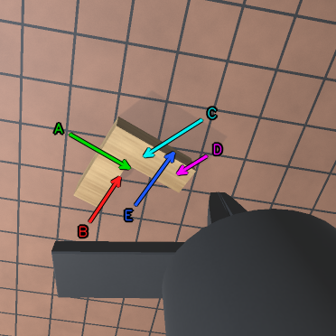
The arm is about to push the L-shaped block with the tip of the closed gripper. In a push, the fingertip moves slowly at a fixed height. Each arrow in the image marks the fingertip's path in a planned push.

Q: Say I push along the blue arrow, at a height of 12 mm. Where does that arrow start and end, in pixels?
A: From (135, 204) to (173, 153)

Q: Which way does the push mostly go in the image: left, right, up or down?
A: up

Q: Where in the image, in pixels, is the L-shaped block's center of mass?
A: (129, 162)

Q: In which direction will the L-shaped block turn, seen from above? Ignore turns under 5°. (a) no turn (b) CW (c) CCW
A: c
